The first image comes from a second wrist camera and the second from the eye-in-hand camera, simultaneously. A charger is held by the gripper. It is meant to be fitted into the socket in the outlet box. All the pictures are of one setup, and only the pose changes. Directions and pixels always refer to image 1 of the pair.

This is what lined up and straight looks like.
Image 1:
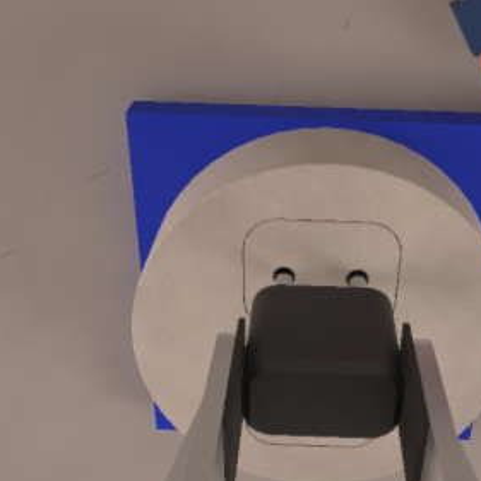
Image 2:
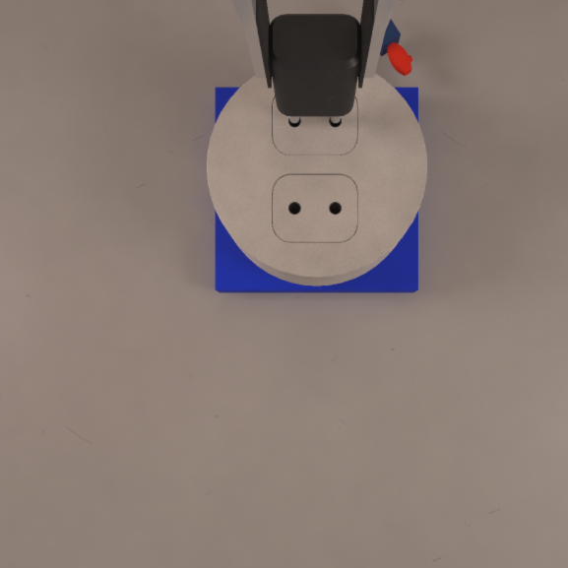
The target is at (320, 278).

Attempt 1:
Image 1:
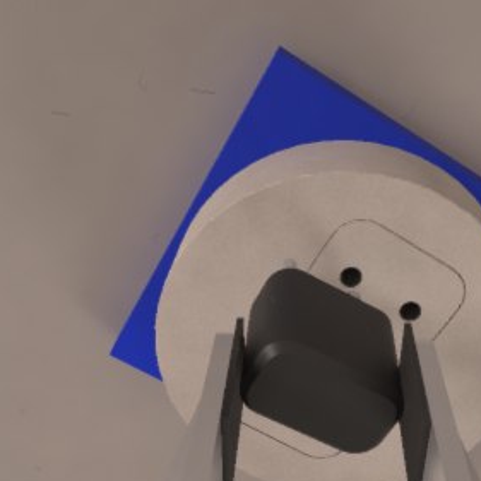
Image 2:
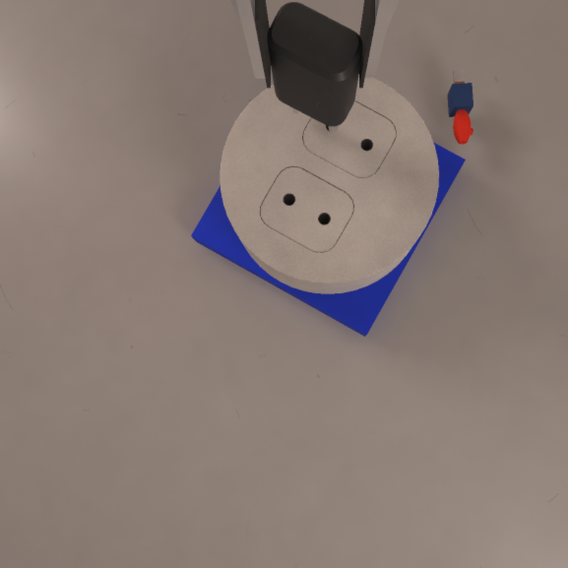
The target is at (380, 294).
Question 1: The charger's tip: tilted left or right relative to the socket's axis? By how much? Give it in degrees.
1° left
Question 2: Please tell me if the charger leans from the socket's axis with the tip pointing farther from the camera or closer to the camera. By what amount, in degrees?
3° closer
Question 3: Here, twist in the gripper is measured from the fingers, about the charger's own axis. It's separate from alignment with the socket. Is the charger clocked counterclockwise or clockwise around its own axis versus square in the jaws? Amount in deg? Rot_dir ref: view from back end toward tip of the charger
28° clockwise

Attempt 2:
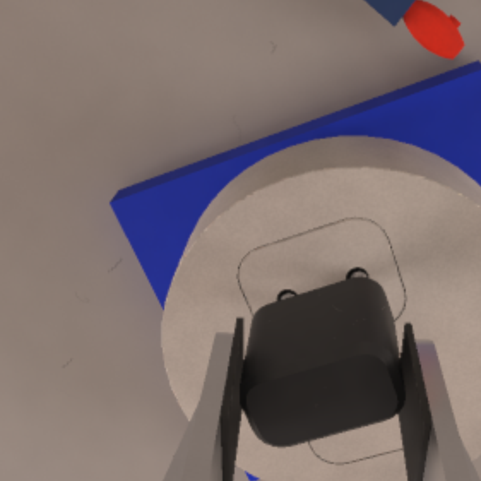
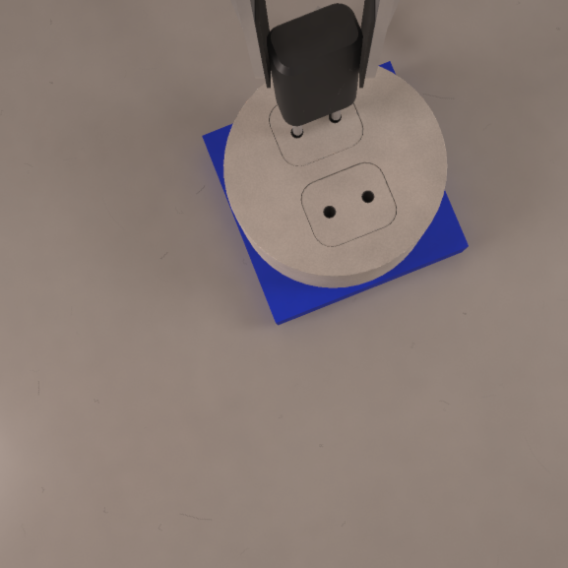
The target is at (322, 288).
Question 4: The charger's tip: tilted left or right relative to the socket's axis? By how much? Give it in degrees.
0°
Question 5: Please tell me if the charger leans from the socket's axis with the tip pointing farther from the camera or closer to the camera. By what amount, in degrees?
1° farther
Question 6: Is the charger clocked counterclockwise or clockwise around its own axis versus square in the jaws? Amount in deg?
22° counterclockwise

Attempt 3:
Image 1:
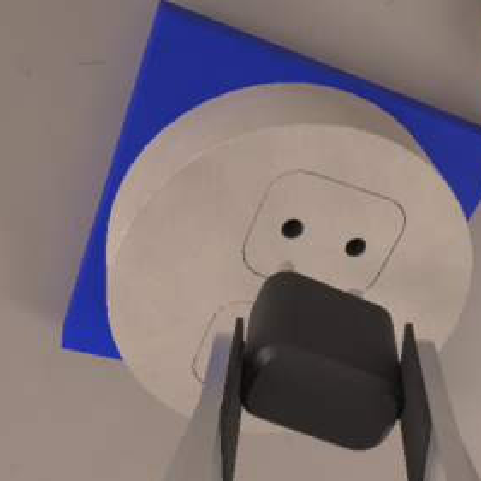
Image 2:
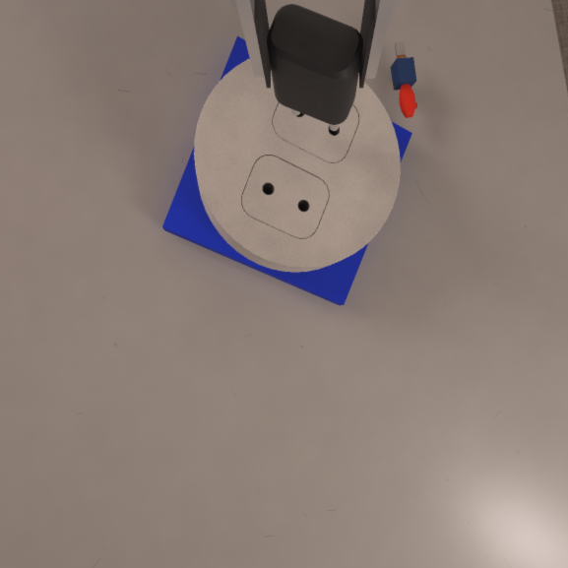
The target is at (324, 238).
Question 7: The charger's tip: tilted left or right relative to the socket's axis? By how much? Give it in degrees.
9° right
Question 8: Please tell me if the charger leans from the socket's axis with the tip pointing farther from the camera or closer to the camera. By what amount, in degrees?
10° farther
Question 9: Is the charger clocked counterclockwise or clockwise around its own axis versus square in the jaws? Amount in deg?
22° clockwise
